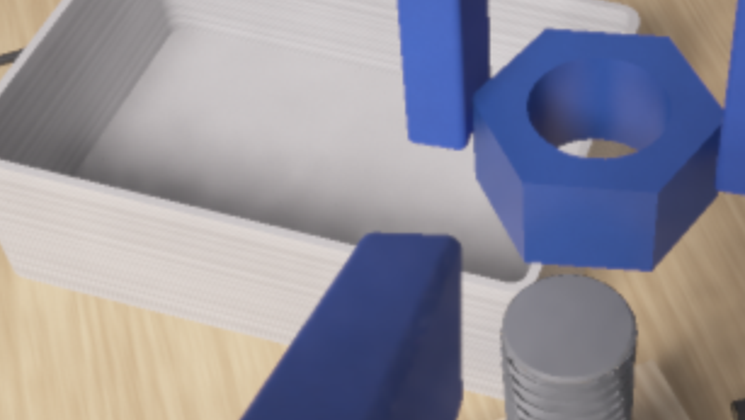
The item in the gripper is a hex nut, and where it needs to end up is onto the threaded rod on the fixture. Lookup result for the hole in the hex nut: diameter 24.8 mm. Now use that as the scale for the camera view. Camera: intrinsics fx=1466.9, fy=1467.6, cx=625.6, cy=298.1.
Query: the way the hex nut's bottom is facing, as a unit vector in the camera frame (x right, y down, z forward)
[-0.04, 0.63, 0.78]

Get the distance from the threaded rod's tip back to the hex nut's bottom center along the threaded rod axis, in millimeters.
2.2 mm

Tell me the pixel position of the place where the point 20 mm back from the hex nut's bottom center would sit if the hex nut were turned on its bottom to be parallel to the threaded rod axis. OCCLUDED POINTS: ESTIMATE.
[598, 110]

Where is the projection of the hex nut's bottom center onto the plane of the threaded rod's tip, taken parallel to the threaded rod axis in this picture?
[596, 196]

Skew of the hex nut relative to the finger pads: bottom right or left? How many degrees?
0 deg

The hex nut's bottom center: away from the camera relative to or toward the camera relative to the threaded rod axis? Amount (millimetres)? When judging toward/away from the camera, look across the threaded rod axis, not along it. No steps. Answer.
Away, 29.2 mm

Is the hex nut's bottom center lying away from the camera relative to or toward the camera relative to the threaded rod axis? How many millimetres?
Away, 29.2 mm

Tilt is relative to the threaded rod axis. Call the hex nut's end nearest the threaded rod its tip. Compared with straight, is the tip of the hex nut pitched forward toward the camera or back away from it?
The tip is pitched forward toward the camera.

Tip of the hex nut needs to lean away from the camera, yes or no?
Yes

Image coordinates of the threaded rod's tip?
[568, 324]
